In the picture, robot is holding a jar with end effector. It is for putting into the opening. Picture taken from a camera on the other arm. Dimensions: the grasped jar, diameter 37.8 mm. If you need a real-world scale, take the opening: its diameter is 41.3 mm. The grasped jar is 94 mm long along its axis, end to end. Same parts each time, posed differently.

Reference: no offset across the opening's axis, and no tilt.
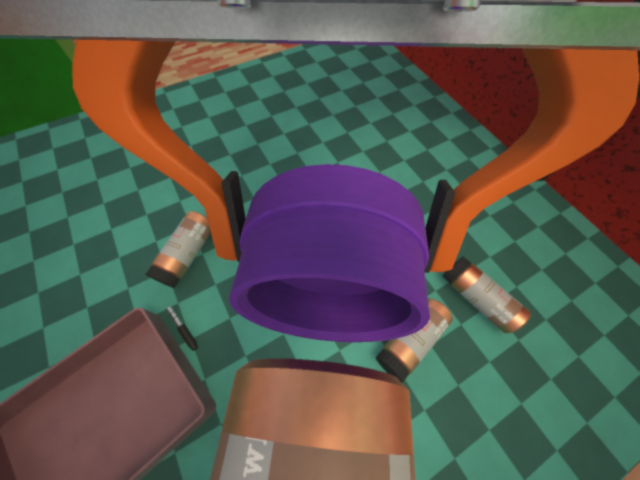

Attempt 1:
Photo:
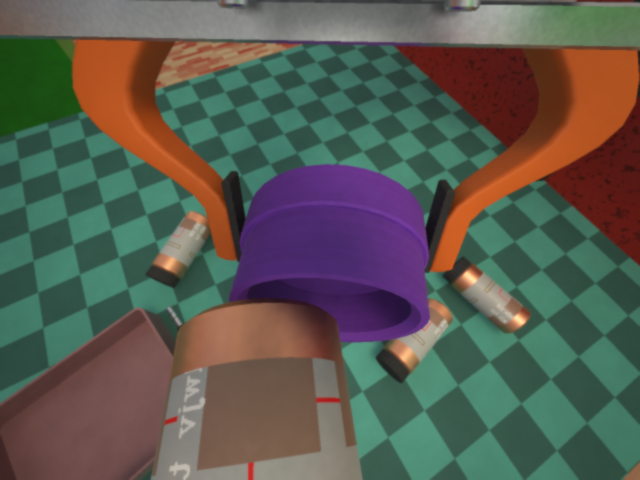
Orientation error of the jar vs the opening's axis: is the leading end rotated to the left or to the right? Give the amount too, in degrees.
12° left

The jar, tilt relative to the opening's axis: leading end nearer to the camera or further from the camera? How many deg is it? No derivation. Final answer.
4° further

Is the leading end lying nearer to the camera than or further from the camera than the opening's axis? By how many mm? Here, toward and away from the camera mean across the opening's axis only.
2.7 mm further
